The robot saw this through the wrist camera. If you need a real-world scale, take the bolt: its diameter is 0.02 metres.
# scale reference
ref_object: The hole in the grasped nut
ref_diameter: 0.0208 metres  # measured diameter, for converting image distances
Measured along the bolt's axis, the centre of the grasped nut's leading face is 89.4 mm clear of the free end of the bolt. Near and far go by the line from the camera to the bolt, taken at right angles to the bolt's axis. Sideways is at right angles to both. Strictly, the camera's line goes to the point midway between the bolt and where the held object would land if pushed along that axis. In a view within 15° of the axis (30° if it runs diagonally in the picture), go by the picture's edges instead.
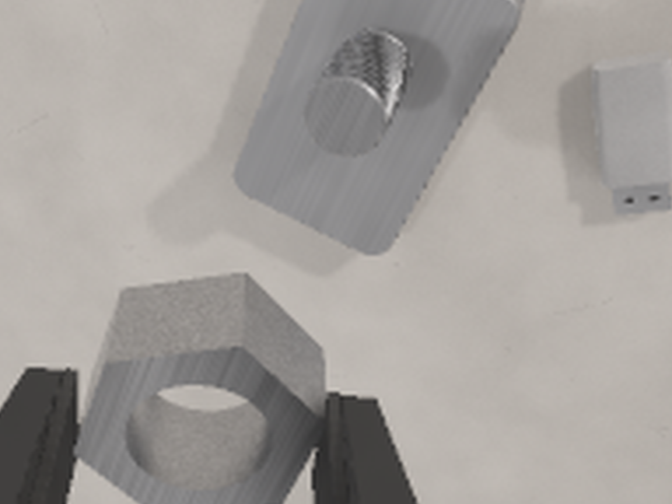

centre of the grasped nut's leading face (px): [205, 362]
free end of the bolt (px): [343, 119]
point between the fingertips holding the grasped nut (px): [199, 420]
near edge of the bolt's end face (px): [362, 86]
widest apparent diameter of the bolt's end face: 80 px
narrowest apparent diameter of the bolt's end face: 72 px
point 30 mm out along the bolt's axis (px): [309, 180]
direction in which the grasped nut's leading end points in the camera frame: [0.02, -0.61, 0.79]
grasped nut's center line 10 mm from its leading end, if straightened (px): [182, 403]
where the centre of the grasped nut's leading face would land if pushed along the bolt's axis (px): [341, 122]
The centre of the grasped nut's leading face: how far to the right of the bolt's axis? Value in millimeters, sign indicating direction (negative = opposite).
-0.2
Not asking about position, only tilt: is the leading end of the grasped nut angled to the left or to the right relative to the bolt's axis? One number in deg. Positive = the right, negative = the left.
-15
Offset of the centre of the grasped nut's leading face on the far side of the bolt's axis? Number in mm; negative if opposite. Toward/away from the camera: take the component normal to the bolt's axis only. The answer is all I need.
1.0
